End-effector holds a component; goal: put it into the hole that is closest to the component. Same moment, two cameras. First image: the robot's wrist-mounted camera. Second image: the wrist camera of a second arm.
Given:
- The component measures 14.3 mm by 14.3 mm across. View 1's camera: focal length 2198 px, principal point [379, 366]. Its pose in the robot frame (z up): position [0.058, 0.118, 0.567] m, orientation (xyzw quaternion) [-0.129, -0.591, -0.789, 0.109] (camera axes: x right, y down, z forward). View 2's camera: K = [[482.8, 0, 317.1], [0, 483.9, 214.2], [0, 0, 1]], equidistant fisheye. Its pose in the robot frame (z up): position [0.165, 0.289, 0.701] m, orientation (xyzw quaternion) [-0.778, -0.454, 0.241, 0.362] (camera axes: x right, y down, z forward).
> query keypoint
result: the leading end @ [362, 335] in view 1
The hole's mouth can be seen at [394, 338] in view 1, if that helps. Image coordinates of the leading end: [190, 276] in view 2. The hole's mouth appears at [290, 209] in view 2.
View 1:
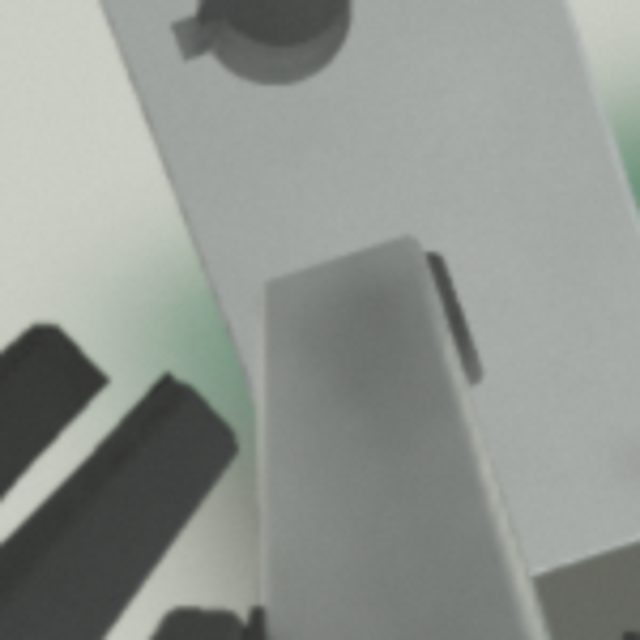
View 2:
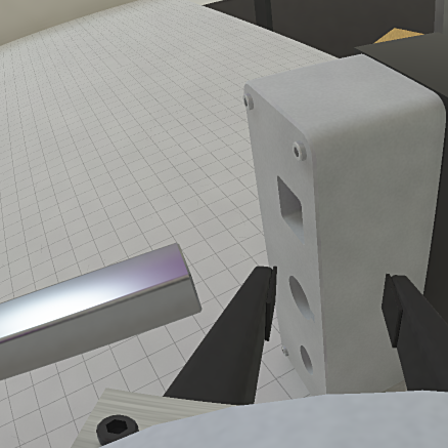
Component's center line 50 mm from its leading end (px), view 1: [397, 537]
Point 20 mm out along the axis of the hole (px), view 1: [400, 397]
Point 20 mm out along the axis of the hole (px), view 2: [219, 235]
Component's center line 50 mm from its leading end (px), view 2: [16, 336]
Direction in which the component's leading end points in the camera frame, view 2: [0.90, -0.31, 0.32]
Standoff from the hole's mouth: 30.1 mm
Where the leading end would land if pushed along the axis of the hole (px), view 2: [293, 237]
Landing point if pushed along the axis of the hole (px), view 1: [358, 253]
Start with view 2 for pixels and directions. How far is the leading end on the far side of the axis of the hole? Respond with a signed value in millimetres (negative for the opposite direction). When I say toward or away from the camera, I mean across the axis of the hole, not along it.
5.8
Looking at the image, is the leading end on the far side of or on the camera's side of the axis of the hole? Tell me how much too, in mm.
Far side, 5.8 mm
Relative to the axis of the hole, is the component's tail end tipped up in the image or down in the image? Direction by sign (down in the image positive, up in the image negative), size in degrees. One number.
-1
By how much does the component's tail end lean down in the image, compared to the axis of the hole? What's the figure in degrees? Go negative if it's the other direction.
-1
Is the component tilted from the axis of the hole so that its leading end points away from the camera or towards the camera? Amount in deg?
Towards, 1°
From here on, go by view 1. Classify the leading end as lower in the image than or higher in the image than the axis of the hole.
Higher
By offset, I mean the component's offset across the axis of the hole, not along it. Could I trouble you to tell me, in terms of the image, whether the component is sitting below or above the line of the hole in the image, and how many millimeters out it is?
Above, 8.6 mm
